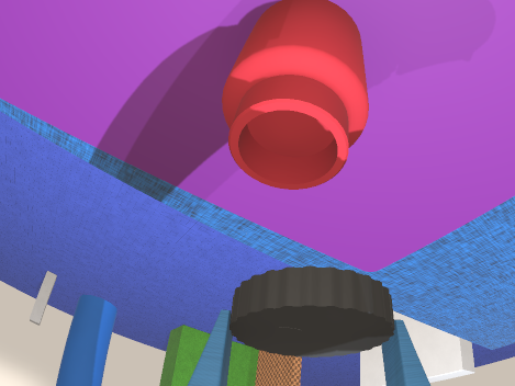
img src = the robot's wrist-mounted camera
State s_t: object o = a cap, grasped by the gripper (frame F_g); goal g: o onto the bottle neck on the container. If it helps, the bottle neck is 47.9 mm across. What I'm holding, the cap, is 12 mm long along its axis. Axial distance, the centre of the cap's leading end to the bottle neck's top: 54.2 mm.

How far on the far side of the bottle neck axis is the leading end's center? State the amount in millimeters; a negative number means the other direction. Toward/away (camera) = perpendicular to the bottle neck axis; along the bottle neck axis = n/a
+19.3
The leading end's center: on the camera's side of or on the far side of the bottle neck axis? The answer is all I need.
far side
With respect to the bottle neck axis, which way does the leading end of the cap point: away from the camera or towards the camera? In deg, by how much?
1.0 deg away
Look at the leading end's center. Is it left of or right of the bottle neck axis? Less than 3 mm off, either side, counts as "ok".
right
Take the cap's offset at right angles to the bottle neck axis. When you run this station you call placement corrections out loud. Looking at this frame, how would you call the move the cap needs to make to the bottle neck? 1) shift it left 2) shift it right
1
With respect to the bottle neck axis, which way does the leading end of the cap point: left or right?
left
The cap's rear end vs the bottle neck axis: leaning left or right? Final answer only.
right
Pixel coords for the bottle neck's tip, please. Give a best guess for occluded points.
(287, 150)
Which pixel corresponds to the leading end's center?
(312, 304)
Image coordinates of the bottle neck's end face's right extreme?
(345, 157)
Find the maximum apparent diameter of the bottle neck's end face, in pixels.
116
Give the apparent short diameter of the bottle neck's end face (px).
86
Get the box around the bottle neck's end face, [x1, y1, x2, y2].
[230, 102, 346, 189]
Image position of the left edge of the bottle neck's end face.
(230, 145)
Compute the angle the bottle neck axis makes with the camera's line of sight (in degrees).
42.8
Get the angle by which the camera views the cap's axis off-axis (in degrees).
66.6
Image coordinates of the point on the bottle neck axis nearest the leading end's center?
(268, 275)
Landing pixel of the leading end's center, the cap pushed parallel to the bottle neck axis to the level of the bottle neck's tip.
(319, 187)
